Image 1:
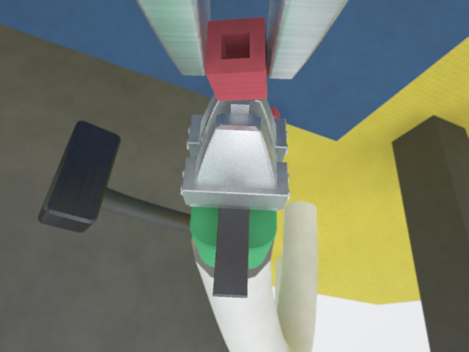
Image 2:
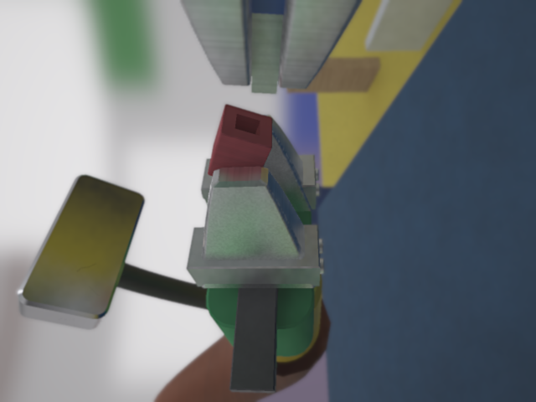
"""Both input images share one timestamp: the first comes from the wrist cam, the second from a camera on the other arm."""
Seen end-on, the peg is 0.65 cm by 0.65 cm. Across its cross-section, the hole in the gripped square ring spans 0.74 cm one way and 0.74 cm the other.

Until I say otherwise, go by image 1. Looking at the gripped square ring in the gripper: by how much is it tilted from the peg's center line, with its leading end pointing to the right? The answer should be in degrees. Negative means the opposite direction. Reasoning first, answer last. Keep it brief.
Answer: Leading end at (242, 77)
10 mm back along its center line: (238, 59)
If it were straight, that would be at (243, 51)
The difference has a component of 4.6 px to the left
At about 3.59 px/mm, that's 4.6 / 3.59 = 1.3 mm
Its tail end leans asin(1.3 / 10) = 7° that way, so its leading end points to the right
=> +7
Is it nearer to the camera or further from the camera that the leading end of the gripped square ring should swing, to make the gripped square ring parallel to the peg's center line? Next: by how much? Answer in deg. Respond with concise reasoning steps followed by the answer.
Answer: Leading end at (242, 77)
10 mm back along its center line: (238, 59)
If it were straight, that would be at (243, 51)
The difference has a component of 7.3 px nearer to the camera
At about 2.58 px/mm, that's 7.3 / 2.58 = 2.8 mm
Its tail end leans asin(2.8 / 10) = 16° that way, so its leading end points further from the camera
=> 16 degrees nearer
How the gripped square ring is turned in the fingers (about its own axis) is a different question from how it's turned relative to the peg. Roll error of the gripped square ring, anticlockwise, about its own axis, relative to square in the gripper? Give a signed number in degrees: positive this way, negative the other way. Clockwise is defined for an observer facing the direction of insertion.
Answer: +1
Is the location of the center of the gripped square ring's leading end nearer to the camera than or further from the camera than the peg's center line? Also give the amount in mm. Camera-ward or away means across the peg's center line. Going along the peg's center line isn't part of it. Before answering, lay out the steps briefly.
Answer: Image 1: leading end at (242, 77), peg at (240, 97)
Image 2: leading end at (248, 124), peg at (264, 85)
Let g be the gap along the axis, d the offset away from image 1's camera, and s the offset to the right in image 1
s ≈ 0.1 mm
In image 1 it looks 5.9 mm out along the axis: 0.66 g + 0.75 d = 5.9
In image 2 it looks -4.3 mm across the axis (right is positive): 1.0 d = -4.3
Solving: g = 13.8 mm, d = -4.3 mm
=> 4.3 mm nearer
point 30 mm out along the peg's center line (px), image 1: (244, 21)
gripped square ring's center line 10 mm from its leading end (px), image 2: (238, 149)
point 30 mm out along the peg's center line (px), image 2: (261, 161)
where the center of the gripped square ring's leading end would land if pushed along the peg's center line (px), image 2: (248, 84)
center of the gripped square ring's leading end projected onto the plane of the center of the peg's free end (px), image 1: (240, 106)
